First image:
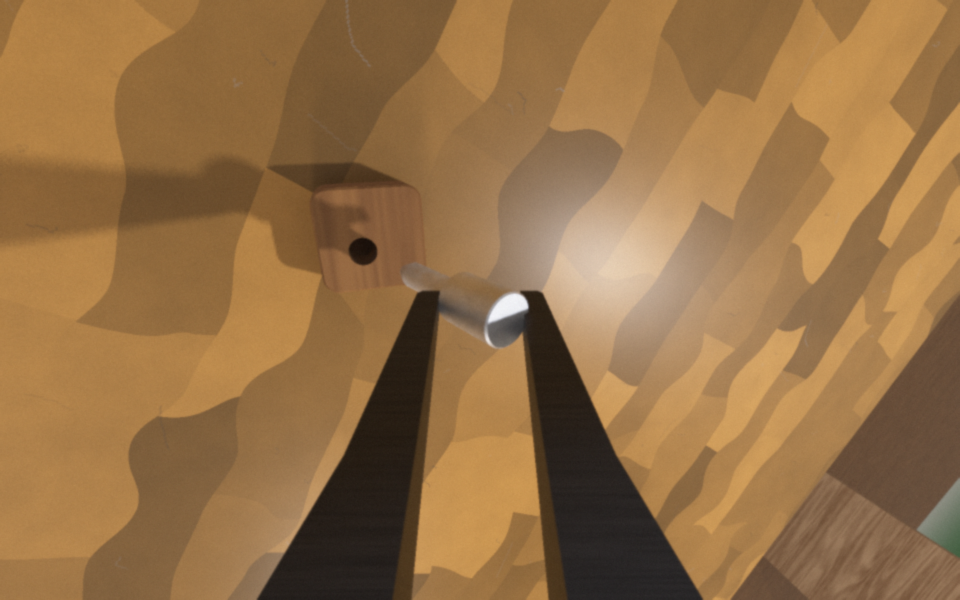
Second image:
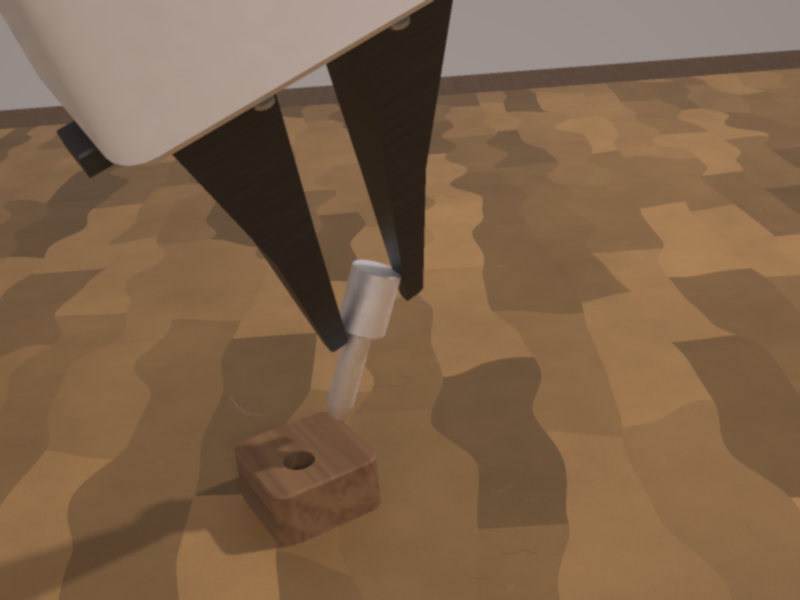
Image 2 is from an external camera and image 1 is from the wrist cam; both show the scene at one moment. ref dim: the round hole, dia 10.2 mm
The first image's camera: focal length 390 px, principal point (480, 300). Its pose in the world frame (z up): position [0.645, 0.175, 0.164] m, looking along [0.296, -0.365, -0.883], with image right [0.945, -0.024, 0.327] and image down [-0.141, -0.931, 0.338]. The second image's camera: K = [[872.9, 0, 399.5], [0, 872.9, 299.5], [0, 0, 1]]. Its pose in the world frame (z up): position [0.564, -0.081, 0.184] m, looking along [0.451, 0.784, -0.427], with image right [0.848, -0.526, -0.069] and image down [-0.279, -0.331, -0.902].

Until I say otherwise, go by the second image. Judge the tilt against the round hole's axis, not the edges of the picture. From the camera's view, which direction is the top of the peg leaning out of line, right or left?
Right
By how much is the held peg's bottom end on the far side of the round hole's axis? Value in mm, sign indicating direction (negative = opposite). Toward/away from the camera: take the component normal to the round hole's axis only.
0.4
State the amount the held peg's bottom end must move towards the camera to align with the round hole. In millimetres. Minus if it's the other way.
0.4
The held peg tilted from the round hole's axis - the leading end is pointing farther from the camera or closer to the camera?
Closer
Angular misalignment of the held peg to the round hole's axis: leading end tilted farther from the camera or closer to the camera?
Closer
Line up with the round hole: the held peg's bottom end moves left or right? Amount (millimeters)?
Left, 13.5 mm
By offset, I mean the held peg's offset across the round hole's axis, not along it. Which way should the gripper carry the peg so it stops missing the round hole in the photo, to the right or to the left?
It should carry it to the left.
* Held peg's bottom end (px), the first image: (405, 271)
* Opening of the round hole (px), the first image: (363, 251)
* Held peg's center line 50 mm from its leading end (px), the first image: (506, 320)
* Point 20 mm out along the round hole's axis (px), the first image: (367, 266)
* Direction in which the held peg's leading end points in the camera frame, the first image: [-0.65, -0.30, 0.70]
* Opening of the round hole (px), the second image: (299, 460)
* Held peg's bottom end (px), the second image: (336, 416)
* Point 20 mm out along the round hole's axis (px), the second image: (291, 407)
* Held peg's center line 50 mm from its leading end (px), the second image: (376, 270)
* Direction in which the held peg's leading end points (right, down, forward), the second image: [-0.27, 0.93, 0.27]
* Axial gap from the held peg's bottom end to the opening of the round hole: 14.2 mm
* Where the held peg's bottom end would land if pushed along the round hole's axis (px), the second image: (340, 453)
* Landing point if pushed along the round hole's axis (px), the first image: (399, 260)
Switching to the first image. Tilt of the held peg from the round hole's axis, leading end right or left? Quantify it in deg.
Left, 21 deg
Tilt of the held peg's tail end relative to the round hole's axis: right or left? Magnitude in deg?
Right, 21 deg
